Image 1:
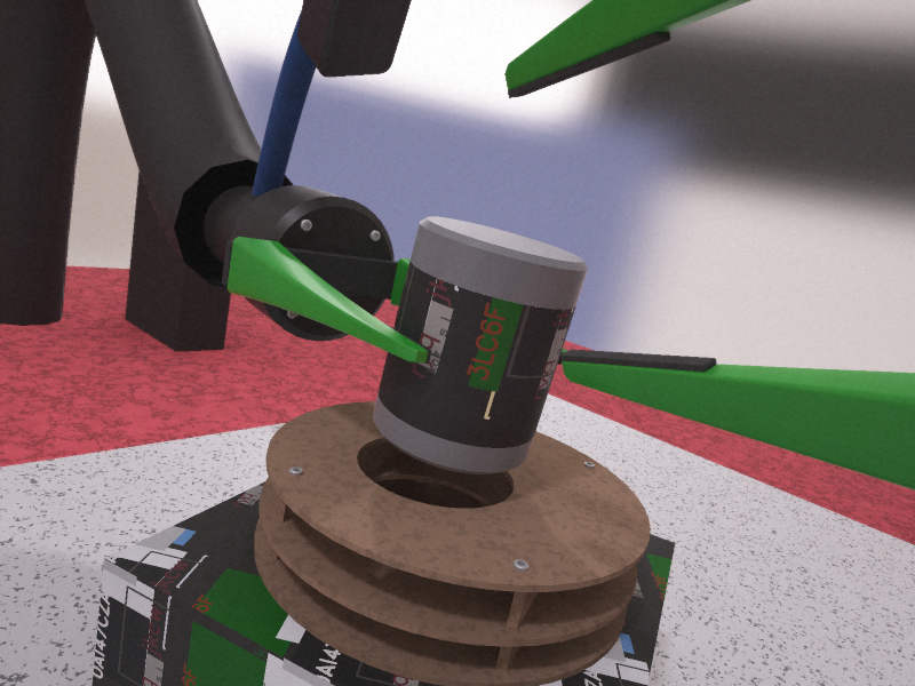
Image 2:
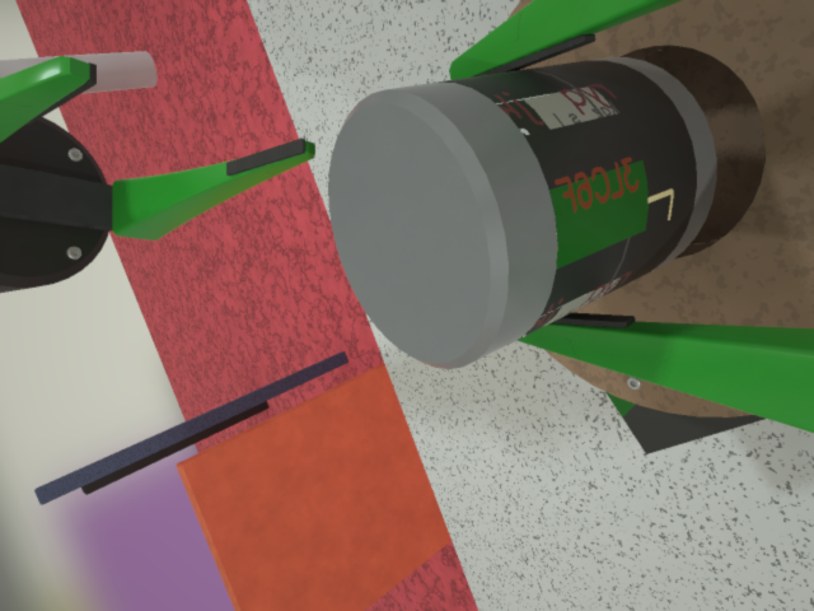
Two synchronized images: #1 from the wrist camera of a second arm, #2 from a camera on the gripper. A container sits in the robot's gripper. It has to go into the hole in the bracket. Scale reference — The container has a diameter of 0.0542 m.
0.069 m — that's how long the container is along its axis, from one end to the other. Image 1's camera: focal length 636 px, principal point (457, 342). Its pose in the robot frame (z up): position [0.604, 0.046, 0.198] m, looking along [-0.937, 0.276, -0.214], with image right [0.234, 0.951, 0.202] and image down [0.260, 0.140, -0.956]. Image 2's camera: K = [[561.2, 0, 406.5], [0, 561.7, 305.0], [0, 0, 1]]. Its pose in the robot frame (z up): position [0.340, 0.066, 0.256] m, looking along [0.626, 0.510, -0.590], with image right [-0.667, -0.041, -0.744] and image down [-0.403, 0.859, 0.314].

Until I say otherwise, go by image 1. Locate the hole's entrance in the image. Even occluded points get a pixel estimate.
(436, 468)
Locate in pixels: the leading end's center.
(449, 435)
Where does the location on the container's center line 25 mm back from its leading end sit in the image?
(468, 368)
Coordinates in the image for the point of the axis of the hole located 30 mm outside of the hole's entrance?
(453, 387)
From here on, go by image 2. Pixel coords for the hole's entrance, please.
(648, 159)
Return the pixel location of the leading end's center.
(612, 171)
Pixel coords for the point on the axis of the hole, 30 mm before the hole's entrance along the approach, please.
(585, 180)
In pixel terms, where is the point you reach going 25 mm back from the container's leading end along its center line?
(548, 192)
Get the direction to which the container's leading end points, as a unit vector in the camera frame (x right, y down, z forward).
[0.79, -0.32, 0.52]
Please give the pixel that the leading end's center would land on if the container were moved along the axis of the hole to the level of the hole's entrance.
(638, 162)
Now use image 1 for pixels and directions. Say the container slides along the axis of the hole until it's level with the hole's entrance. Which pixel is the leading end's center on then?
(441, 471)
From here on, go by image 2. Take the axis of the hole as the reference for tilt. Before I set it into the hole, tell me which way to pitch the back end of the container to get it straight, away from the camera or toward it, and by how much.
Toward the camera by 5°
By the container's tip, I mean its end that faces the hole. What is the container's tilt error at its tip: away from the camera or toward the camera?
The tip is off by 5° toward the camera.
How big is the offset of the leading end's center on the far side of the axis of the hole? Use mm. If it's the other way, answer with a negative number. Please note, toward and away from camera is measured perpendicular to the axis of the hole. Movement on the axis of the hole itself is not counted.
2.9
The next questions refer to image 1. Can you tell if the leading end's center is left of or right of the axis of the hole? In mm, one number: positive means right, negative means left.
2.1
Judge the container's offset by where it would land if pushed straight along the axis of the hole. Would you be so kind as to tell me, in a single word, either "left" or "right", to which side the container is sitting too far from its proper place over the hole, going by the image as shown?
right
